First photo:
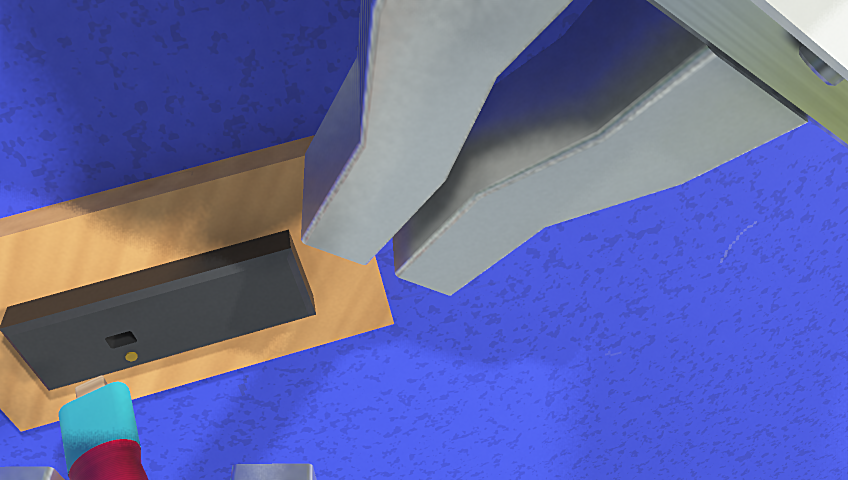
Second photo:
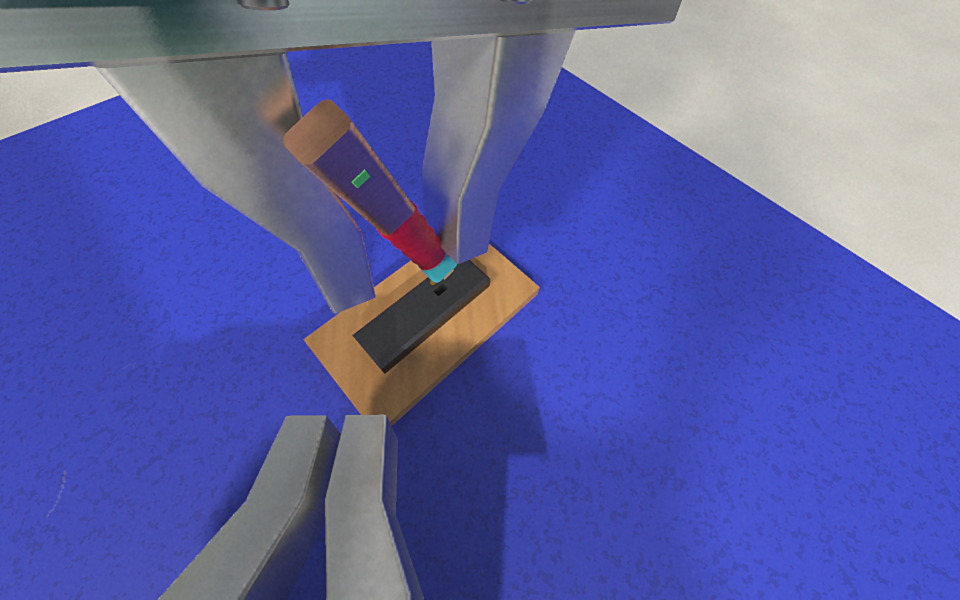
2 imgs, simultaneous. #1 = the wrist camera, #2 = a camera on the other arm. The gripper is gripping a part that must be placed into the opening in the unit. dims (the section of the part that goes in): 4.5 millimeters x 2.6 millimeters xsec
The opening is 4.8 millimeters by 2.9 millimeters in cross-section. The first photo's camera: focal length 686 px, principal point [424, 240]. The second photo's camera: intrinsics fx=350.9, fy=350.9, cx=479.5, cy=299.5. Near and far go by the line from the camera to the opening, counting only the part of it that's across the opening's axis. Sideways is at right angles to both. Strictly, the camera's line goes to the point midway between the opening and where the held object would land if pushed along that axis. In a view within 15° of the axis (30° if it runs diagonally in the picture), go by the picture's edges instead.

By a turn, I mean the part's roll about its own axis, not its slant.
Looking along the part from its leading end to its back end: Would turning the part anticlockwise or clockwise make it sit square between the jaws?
anticlockwise

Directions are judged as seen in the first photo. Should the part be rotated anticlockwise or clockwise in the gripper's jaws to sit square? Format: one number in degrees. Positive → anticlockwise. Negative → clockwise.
-13
